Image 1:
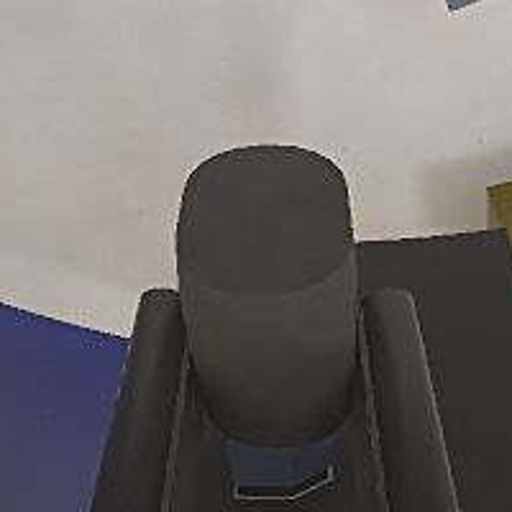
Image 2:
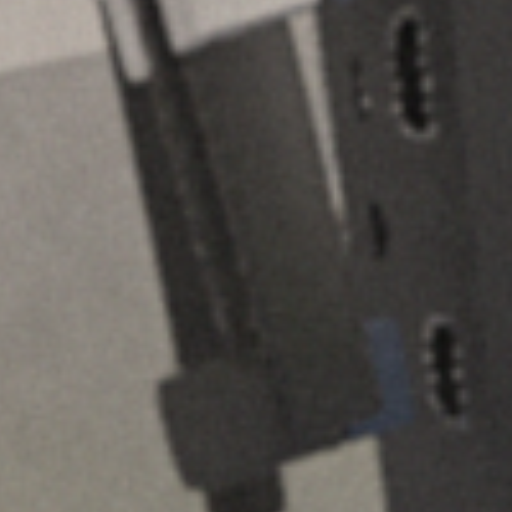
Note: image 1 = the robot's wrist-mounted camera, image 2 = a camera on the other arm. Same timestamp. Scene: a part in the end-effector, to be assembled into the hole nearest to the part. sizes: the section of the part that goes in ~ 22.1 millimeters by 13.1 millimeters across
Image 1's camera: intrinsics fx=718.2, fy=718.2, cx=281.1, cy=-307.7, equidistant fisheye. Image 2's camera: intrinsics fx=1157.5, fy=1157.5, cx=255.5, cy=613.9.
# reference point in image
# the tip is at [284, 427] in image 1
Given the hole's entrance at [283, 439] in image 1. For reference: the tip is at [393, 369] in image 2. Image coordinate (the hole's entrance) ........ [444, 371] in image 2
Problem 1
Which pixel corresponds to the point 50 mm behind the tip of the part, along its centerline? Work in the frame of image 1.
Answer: [265, 219]
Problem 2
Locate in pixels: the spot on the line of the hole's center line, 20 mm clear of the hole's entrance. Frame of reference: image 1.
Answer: [283, 389]
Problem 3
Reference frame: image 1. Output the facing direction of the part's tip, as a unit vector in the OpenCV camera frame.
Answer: [0.04, 1.00, 0.06]
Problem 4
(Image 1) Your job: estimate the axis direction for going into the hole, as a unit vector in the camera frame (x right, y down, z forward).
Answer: [0.00, 0.99, 0.11]
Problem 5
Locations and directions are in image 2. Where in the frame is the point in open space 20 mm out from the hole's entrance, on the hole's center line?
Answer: [362, 391]
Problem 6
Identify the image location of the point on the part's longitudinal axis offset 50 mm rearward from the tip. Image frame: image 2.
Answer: [180, 435]
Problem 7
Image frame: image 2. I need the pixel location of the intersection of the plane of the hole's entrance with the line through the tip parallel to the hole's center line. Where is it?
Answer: [442, 357]
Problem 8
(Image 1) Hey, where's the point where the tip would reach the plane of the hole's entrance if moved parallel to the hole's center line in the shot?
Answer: [283, 454]
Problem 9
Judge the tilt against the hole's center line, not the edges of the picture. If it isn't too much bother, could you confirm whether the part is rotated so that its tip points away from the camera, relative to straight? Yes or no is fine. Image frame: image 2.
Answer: Yes
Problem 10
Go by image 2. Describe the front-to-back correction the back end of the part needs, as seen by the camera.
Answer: Leaning away from the camera
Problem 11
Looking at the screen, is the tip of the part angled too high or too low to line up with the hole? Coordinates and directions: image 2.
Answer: Too high
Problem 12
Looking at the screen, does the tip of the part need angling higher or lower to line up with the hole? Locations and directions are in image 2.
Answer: Lower
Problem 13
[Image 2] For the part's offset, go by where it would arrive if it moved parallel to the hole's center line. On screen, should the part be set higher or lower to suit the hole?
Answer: lower
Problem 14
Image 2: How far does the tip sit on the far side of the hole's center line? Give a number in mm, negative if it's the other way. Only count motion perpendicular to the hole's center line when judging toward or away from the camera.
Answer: -0.5
